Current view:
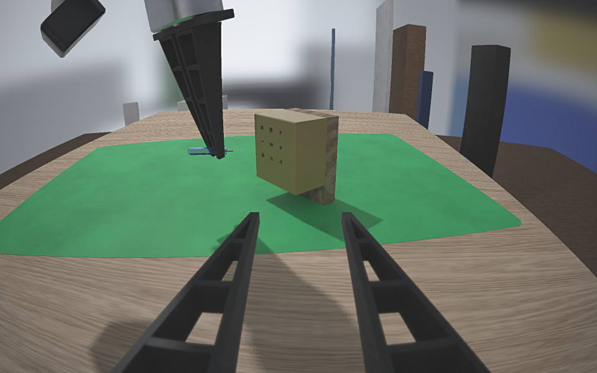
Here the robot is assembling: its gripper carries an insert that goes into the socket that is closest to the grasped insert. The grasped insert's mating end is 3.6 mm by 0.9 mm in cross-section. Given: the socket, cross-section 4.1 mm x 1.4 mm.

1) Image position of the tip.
(232, 150)
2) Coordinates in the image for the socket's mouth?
(262, 141)
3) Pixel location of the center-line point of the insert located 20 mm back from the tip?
(211, 150)
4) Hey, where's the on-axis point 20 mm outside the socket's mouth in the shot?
(243, 145)
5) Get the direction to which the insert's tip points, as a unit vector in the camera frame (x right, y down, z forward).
[0.70, -0.09, 0.71]
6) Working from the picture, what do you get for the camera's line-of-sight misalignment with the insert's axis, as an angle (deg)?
57.1
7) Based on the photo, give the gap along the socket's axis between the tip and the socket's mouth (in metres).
0.0298
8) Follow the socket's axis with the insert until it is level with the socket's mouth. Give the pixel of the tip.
(261, 144)
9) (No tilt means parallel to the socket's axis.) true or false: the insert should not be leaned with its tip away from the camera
true
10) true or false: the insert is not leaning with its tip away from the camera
false
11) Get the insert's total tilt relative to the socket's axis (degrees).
12.2
